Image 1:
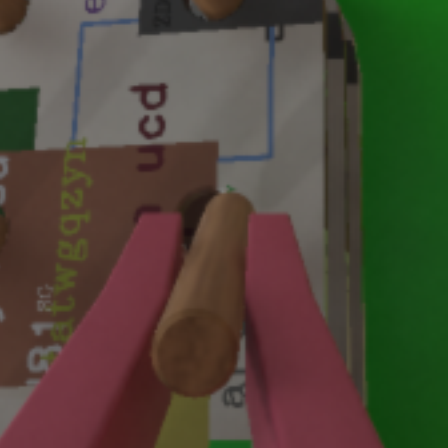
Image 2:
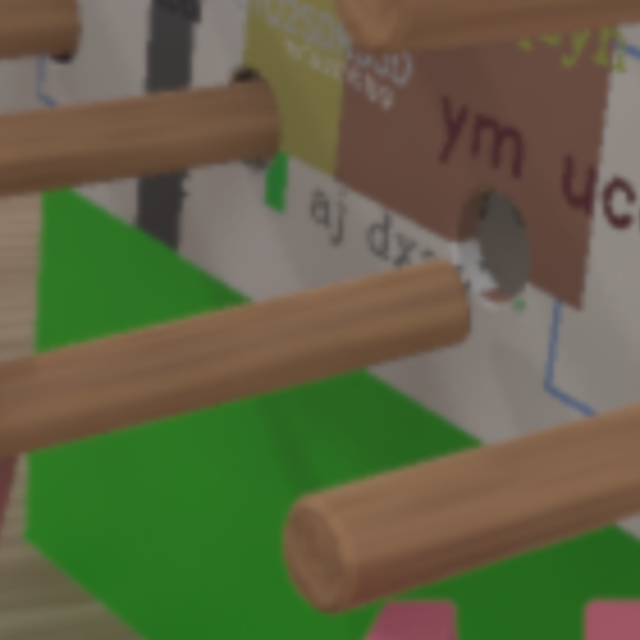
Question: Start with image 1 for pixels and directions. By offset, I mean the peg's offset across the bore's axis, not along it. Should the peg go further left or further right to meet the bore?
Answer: left

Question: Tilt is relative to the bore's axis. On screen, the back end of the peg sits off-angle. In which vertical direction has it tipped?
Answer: Down

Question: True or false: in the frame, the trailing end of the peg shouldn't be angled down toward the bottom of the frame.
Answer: True

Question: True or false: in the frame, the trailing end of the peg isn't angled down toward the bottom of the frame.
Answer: False

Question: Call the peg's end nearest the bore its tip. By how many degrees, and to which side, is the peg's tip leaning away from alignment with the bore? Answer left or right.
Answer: 11.9 degrees, left

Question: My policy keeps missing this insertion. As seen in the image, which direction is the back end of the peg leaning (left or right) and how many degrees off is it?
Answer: Right, 11.9 degrees
